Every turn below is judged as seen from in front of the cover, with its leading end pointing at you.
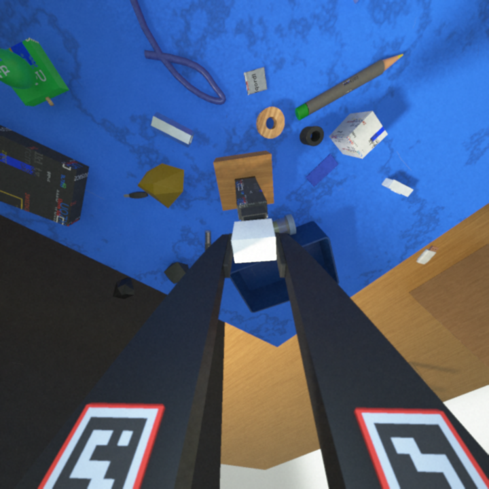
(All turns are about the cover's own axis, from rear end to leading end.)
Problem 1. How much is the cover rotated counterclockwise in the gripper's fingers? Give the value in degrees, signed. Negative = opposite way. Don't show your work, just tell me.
-4
